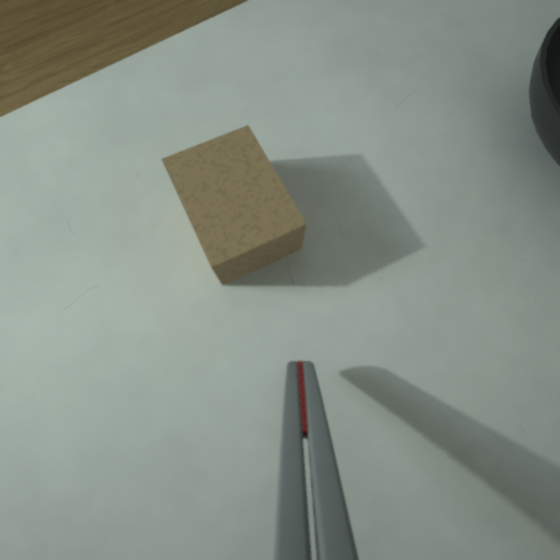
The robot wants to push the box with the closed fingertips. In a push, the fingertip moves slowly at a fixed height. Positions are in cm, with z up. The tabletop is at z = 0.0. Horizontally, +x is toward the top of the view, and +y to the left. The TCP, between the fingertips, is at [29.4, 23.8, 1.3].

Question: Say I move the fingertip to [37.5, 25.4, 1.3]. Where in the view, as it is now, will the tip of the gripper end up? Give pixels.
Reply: [267, 205]

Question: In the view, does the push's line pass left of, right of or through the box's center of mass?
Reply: Right of it

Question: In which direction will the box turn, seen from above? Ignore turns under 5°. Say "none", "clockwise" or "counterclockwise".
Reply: counterclockwise

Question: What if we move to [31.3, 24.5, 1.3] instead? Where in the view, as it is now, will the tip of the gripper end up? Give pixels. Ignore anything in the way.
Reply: [283, 321]

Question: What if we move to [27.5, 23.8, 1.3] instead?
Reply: [300, 409]

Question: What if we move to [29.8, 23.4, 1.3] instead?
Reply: [308, 355]

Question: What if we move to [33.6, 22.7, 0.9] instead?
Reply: [319, 277]

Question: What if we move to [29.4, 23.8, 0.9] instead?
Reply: [299, 364]

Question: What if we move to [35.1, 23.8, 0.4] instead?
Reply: [296, 253]
